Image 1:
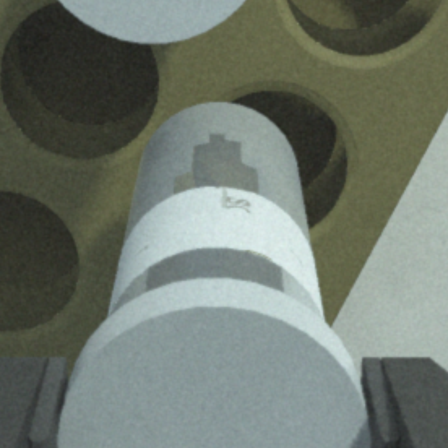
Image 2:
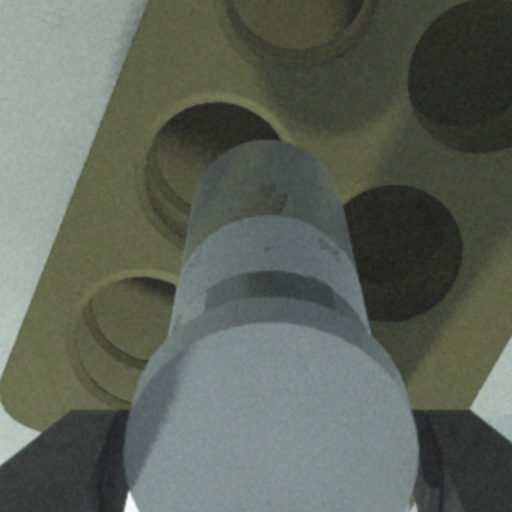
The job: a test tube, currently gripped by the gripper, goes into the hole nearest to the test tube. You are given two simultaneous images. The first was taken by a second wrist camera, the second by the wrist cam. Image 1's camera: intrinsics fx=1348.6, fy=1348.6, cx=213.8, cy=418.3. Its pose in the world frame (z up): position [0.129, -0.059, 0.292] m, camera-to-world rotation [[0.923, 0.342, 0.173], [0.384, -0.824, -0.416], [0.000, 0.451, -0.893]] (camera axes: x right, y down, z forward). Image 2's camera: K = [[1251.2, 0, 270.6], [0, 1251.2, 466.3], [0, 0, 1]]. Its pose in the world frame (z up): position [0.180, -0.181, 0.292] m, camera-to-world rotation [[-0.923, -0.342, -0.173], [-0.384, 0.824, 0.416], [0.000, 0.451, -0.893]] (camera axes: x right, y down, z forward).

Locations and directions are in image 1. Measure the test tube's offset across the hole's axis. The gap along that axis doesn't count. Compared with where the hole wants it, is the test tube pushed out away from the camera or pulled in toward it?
Pulled in
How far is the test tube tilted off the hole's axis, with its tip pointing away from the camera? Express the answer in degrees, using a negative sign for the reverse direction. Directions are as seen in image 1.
0
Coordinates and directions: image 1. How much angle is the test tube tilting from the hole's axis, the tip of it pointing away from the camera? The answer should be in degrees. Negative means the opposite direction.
0
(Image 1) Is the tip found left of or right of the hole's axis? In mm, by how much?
Left, 9 mm
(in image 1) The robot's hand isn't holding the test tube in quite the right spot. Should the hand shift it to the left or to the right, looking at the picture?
It should shift it to the right.
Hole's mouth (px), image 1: [270, 169]
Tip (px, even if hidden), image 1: [218, 180]
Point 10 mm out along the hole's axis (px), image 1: [272, 185]
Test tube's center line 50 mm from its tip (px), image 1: [216, 282]
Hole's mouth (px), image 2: [217, 177]
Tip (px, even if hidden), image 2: [267, 214]
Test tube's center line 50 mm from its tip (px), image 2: [268, 306]
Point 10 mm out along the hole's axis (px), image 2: [215, 190]
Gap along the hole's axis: 17 mm
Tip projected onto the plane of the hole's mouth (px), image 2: [267, 191]
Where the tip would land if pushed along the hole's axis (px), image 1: [218, 154]
